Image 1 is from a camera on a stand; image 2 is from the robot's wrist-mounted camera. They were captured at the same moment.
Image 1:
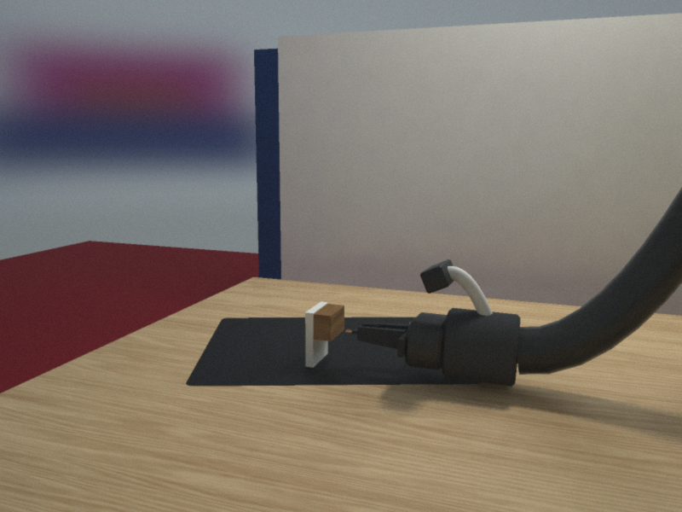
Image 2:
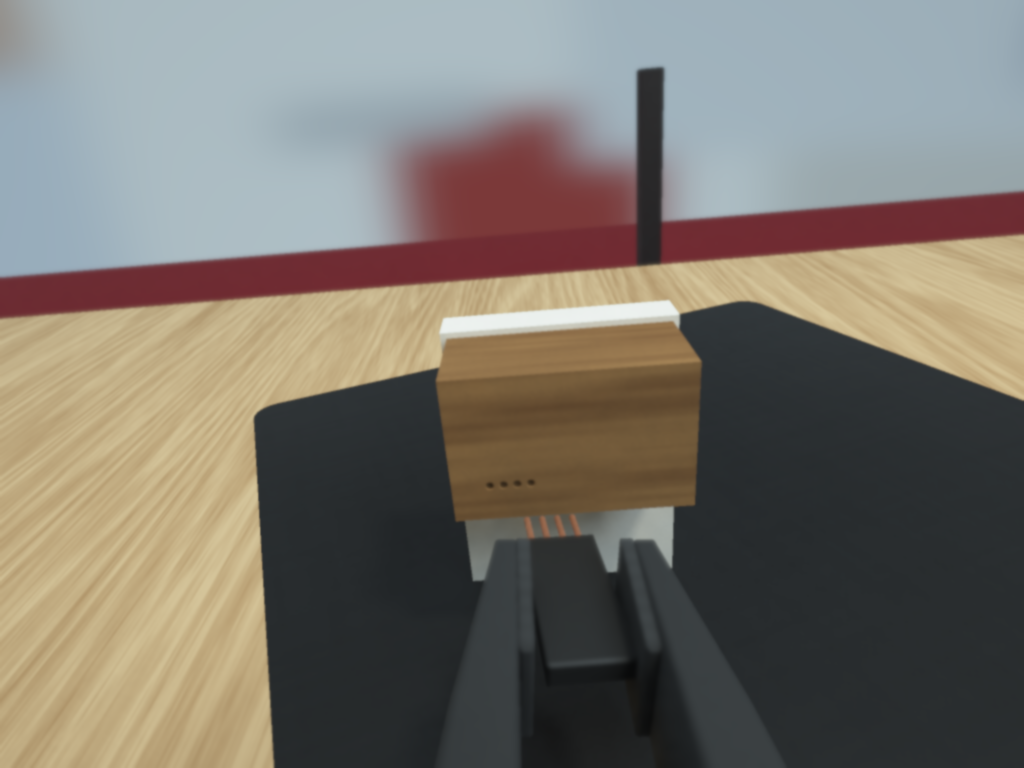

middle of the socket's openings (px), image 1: (334, 332)
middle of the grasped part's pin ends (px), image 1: (346, 331)
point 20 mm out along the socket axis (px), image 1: (351, 334)
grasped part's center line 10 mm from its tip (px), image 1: (354, 331)
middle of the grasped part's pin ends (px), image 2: (549, 518)
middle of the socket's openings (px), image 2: (510, 484)
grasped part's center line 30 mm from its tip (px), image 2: (587, 650)
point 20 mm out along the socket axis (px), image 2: (510, 556)
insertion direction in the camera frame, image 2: [0.00, -0.43, 0.91]
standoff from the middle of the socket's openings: 11.5 mm
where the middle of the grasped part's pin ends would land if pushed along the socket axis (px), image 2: (545, 480)
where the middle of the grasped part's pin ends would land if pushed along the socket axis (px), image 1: (336, 329)
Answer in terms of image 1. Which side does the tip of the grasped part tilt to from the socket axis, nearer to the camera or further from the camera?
nearer
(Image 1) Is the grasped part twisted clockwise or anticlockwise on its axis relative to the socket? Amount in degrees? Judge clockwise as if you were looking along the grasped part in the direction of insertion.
clockwise, 5°
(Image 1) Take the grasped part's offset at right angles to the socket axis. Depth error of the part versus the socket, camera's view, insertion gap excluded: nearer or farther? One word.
farther
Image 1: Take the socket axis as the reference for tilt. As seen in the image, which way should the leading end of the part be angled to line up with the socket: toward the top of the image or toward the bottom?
top
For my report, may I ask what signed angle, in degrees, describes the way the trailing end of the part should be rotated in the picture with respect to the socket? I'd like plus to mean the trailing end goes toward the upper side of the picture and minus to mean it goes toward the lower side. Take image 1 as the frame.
-5°
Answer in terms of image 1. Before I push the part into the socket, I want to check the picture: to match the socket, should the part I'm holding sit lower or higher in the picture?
lower
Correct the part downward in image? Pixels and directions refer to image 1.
Yes
